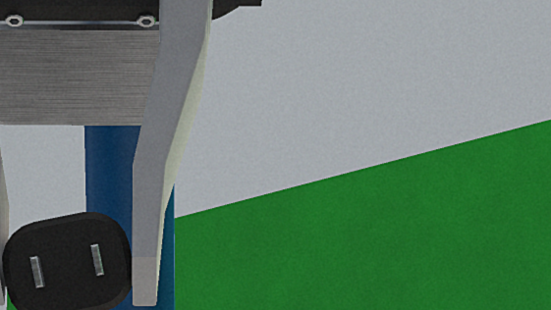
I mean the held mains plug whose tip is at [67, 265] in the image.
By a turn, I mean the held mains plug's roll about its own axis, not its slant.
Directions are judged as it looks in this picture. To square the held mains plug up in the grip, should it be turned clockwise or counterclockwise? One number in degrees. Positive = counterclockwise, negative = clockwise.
-12
